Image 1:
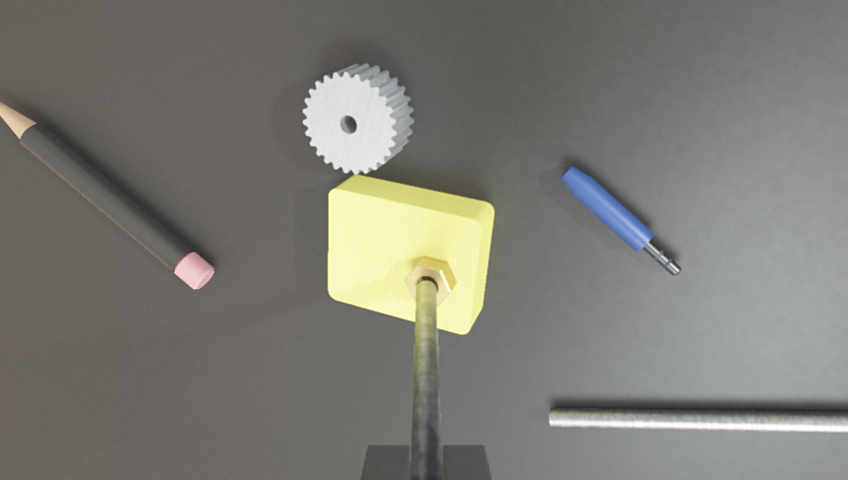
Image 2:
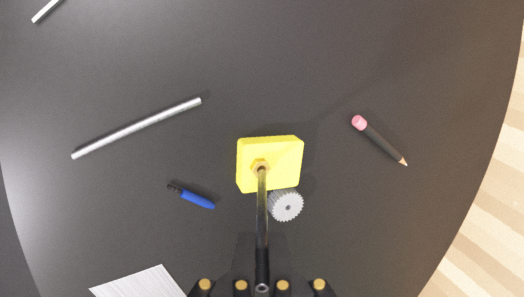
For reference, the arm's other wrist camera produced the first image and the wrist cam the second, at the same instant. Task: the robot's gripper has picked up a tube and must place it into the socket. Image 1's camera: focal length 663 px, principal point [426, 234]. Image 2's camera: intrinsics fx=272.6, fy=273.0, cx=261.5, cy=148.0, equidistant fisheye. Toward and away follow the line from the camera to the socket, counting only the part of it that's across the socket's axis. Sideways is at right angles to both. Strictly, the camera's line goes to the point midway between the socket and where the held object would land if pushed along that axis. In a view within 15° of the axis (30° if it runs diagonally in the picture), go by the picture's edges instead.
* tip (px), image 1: [426, 289]
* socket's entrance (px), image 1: [426, 286]
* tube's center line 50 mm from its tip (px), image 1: [426, 386]
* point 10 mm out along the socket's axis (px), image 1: [415, 301]
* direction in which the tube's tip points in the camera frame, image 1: [0.00, -0.41, 0.91]
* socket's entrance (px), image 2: [261, 169]
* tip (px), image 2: [261, 173]
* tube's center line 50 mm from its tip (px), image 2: [261, 211]
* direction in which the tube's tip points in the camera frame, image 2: [0.00, -0.41, 0.91]
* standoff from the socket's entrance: 3.4 mm
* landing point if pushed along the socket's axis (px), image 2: [260, 171]
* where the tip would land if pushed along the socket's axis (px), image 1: [429, 284]
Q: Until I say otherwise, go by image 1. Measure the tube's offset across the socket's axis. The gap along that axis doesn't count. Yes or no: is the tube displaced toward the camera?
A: Yes
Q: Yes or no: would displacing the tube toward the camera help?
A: No
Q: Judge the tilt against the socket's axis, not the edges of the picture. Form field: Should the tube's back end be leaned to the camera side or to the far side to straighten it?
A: The back end should be leaned 12° to the far side.
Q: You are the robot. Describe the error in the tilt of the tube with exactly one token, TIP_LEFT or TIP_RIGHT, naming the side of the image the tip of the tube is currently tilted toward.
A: TIP_LEFT
